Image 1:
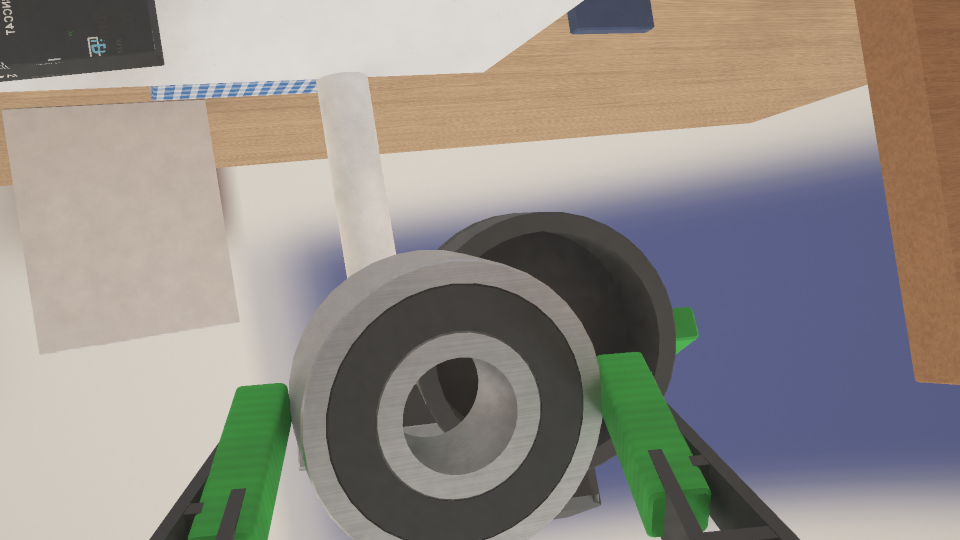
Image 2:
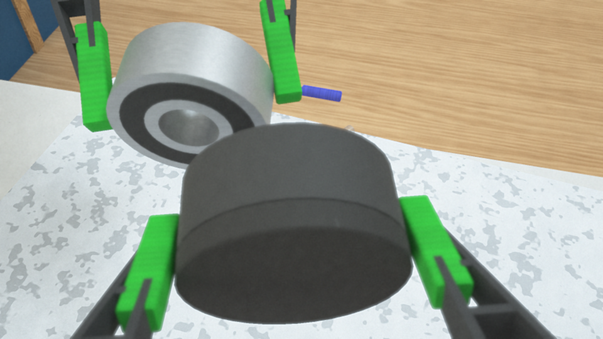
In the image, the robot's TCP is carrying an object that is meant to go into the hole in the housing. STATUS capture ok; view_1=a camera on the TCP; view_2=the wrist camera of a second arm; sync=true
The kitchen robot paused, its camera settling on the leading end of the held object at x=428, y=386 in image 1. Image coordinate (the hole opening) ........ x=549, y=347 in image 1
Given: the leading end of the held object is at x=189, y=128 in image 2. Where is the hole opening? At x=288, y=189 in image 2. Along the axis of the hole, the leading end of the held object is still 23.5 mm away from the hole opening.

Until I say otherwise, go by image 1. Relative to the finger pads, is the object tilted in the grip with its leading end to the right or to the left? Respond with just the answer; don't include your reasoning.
left
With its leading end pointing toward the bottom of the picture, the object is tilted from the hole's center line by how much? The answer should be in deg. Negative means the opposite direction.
-2
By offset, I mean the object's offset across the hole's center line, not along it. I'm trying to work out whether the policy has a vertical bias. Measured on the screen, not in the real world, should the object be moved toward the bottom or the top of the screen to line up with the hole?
Top
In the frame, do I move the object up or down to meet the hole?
up
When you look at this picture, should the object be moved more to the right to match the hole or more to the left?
right
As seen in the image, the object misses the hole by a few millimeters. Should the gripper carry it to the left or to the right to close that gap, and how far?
To the right, 27 mm
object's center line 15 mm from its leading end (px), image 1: x=453, y=409
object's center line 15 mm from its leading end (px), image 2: x=198, y=89
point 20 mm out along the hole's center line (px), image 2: x=284, y=131
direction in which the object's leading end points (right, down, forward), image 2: [-0.06, 0.84, -0.54]
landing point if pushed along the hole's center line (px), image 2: x=184, y=197
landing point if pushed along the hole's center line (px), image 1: x=415, y=362
